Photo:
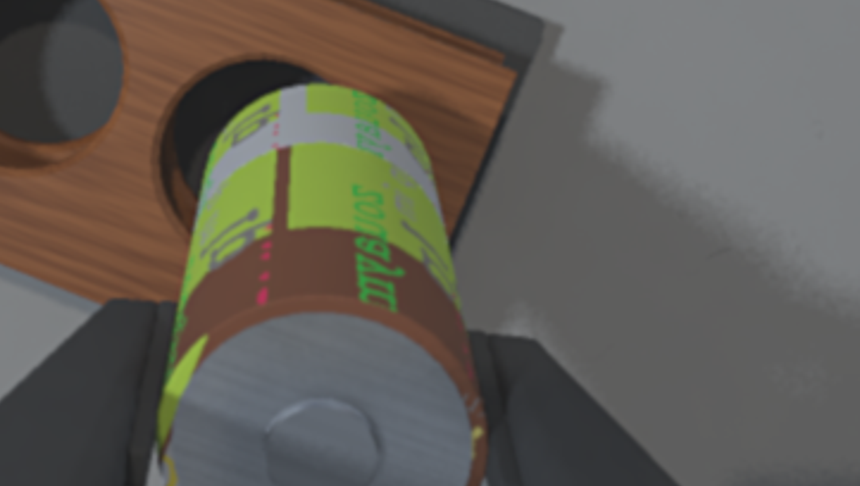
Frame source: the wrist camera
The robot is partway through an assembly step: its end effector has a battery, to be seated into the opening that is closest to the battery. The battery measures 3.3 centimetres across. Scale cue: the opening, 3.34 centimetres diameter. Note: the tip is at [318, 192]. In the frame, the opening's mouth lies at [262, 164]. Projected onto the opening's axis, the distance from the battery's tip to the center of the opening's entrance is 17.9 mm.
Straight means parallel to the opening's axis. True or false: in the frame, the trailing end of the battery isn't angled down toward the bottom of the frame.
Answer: False

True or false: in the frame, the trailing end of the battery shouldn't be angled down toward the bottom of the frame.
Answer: True

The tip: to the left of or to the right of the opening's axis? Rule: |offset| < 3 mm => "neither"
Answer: right

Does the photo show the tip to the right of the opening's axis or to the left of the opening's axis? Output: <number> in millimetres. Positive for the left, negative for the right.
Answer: -9.3

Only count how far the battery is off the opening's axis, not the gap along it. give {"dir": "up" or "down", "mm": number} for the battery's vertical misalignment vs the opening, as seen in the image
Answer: {"dir": "up", "mm": 0.7}

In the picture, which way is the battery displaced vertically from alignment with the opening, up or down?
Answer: Up

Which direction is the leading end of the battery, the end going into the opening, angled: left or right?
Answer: left
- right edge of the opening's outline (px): [368, 166]
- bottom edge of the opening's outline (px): [262, 267]
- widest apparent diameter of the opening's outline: 212 px
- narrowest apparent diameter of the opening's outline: 205 px
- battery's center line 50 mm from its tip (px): [320, 386]
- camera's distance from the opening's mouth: 21.0 cm
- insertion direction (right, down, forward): [0.07, -0.09, 0.99]
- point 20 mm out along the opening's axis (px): [253, 199]
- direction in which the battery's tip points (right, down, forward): [0.04, -0.24, 0.97]
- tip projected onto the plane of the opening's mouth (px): [321, 161]
